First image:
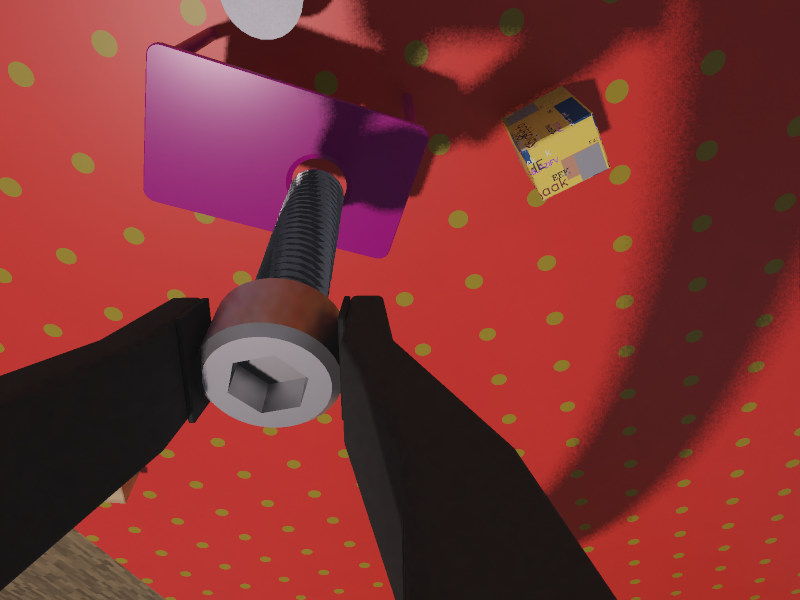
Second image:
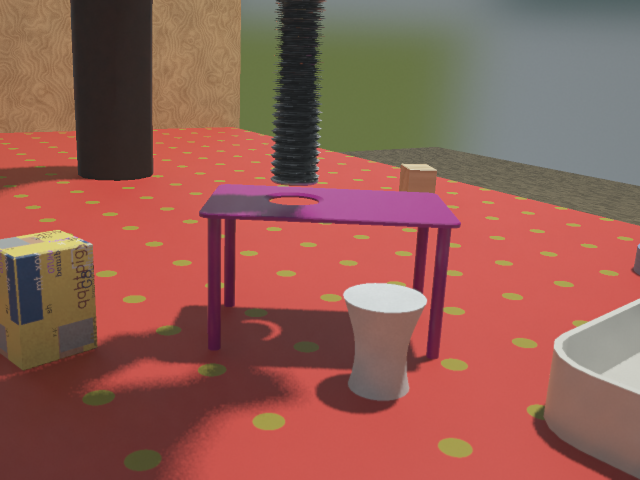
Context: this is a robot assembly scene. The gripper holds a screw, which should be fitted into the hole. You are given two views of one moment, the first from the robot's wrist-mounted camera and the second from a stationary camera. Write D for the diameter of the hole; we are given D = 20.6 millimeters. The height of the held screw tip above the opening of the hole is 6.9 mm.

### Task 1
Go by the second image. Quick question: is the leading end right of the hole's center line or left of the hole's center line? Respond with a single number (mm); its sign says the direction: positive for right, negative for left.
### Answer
0.0
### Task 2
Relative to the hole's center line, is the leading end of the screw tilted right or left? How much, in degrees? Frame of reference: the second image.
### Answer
0 deg
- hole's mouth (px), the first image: [318, 185]
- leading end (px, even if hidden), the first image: [316, 193]
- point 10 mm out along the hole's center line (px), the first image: [316, 197]
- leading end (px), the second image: [294, 181]
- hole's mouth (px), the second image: [293, 198]
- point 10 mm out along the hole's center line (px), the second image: [294, 174]
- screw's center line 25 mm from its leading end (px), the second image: [296, 119]
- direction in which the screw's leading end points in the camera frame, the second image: [-0.04, 0.96, 0.27]
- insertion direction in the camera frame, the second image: [-0.04, 0.96, 0.27]
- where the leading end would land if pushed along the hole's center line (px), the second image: [294, 198]
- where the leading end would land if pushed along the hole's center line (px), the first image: [318, 185]
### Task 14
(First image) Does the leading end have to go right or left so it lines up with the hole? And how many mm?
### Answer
0.0 mm
